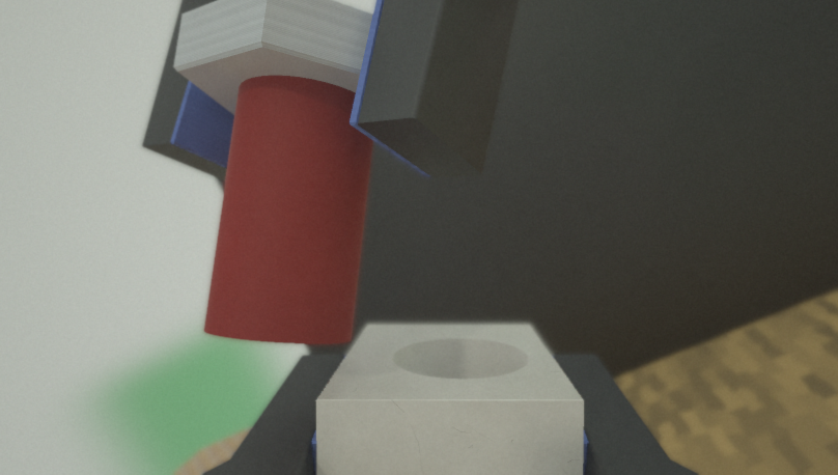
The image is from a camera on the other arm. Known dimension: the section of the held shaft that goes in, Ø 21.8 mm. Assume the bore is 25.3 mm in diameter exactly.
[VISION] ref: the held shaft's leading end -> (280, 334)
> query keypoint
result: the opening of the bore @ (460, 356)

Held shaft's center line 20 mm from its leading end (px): (296, 207)
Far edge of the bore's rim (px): (451, 338)
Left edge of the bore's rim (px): (392, 358)
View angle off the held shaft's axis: 84°
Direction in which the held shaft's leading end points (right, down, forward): [-0.09, 0.99, -0.12]
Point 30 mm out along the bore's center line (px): (460, 195)
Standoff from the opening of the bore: 8.2 mm
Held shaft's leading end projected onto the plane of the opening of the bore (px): (281, 386)
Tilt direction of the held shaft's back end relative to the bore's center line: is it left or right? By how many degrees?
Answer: 6° right
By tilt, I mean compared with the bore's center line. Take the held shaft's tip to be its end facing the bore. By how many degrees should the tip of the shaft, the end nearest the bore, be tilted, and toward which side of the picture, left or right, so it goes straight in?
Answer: 6° to the right
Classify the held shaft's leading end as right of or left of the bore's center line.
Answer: Left
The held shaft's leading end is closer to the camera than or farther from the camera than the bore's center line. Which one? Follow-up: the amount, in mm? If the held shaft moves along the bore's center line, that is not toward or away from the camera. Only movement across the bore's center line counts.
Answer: 12.5 mm closer
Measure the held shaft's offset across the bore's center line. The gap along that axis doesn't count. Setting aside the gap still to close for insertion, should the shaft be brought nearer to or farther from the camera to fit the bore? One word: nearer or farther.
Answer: farther
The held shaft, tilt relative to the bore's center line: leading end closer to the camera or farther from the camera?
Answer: Closer
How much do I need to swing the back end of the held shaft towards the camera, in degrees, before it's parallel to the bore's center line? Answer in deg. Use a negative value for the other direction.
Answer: 9
